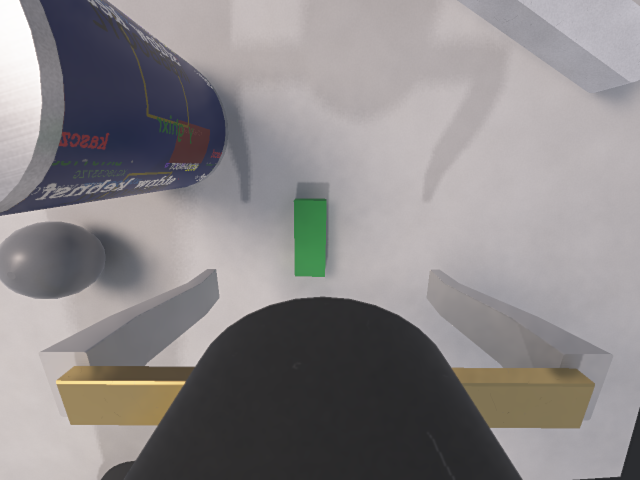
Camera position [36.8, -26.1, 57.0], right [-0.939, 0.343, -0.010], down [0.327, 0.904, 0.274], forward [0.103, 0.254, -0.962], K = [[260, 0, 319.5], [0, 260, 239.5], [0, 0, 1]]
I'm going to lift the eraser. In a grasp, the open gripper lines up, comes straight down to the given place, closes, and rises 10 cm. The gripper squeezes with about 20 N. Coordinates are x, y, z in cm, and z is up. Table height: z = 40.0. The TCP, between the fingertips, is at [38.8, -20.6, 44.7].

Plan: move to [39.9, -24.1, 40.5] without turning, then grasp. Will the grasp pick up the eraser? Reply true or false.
true

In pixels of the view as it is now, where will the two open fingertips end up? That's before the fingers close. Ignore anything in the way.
[204, 213] and [373, 212]

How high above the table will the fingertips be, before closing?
0.5 cm

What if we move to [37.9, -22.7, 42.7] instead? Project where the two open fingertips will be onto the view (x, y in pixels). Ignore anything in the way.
[231, 231] and [422, 231]

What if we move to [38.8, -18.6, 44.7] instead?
[234, 316] and [437, 316]

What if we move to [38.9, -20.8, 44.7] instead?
[216, 282] and [427, 282]

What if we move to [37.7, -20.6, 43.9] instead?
[243, 270] and [443, 270]

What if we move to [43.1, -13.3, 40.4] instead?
[231, 360] and [373, 360]

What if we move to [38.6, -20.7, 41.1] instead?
[242, 257] and [409, 257]

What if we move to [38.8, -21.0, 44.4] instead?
[217, 274] and [423, 274]
